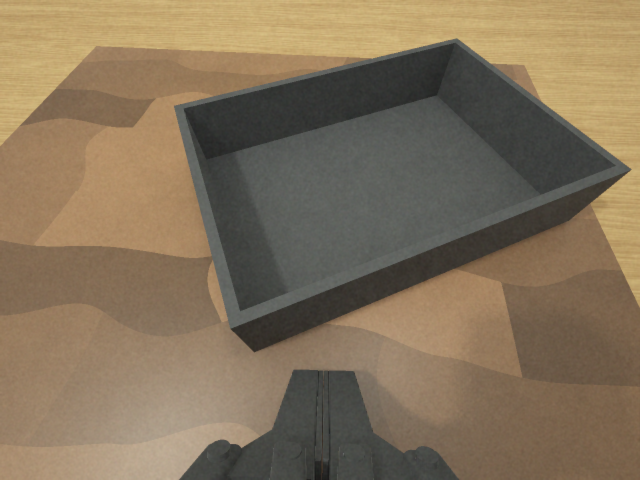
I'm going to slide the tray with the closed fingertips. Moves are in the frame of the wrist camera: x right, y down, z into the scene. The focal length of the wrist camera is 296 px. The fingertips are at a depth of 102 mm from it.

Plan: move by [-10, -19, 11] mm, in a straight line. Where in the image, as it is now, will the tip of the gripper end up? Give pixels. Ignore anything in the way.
[296, 322]

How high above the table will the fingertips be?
10 mm

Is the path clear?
No.
